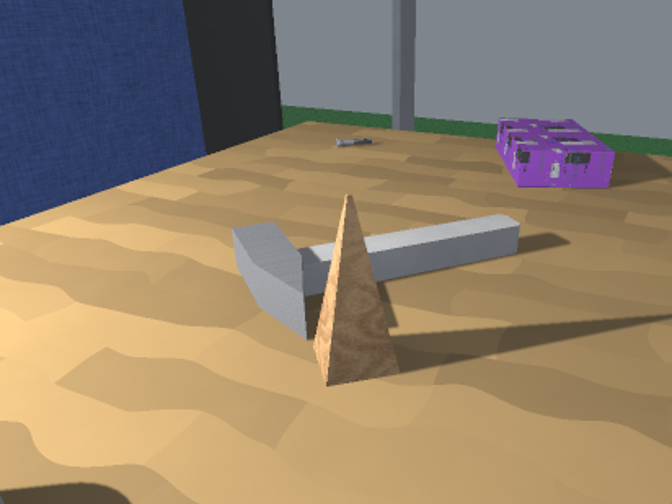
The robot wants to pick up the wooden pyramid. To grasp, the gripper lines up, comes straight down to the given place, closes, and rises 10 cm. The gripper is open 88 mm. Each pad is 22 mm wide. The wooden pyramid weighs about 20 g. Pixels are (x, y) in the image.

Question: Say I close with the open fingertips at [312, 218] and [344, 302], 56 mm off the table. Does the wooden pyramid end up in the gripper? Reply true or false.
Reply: true
